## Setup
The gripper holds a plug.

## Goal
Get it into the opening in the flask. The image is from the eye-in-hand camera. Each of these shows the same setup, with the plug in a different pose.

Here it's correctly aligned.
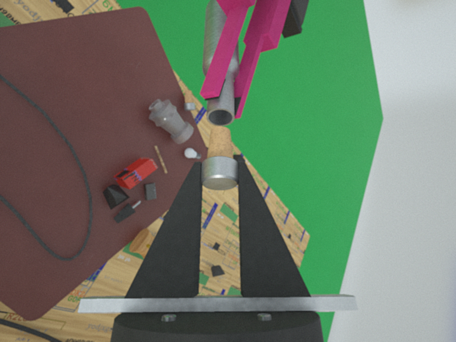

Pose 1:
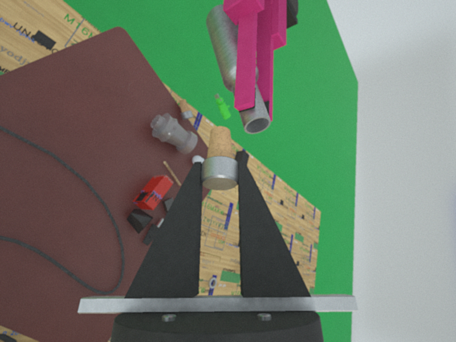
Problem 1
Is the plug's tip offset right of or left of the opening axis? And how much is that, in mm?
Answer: Left, 23.8 mm
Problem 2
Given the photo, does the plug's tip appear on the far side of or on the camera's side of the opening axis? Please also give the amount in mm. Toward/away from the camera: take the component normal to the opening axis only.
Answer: Camera's side, 10.6 mm
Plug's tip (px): (220,132)
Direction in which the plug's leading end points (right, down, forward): [-0.01, -0.90, 0.43]

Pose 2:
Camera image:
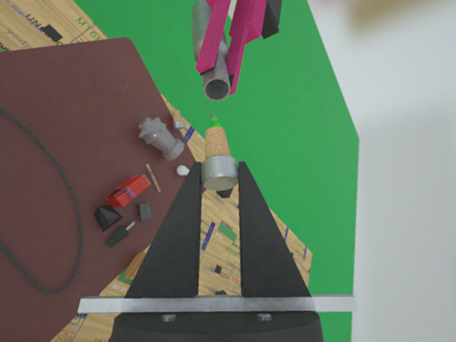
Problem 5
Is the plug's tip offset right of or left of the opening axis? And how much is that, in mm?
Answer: Left, 5.1 mm
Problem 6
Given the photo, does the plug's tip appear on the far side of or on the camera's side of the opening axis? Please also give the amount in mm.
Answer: Far side, 10.3 mm
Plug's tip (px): (215,133)
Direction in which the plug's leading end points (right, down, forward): [-0.12, -0.88, 0.46]

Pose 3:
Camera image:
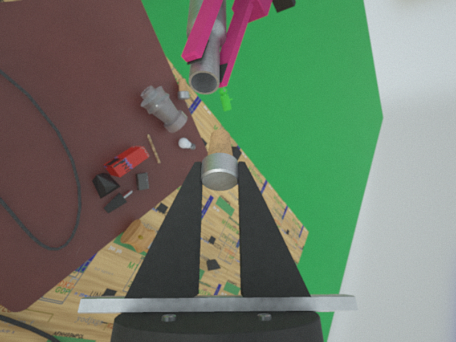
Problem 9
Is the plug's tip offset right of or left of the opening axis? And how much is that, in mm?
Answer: Right, 10.9 mm
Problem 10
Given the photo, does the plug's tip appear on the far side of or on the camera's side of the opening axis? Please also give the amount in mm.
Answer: Far side, 20.9 mm
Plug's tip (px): (220,136)
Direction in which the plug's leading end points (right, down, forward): [-0.01, -0.80, 0.60]
